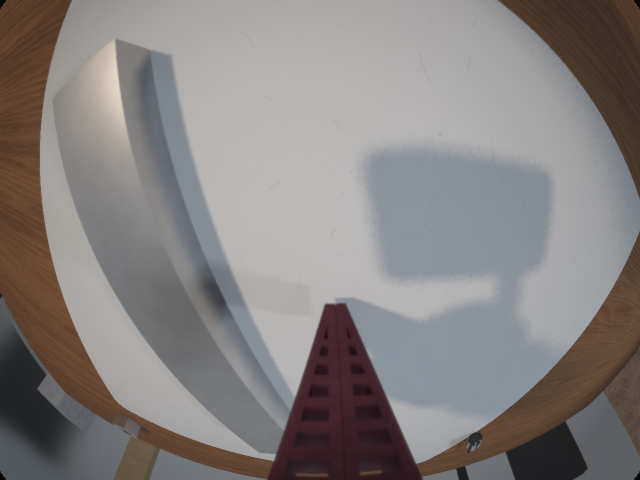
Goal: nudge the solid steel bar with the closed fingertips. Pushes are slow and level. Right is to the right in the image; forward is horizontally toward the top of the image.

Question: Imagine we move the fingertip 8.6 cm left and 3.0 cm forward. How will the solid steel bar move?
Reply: It slides, and turns counterclockwise by about 15° (seen from above).

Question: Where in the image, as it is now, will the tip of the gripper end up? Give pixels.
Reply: [125, 244]

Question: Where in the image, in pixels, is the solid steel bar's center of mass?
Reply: [203, 353]

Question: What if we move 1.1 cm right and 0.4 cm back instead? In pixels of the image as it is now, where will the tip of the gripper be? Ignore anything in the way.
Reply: [361, 324]

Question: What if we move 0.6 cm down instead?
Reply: [334, 308]

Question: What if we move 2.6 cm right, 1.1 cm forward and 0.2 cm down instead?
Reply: [403, 290]
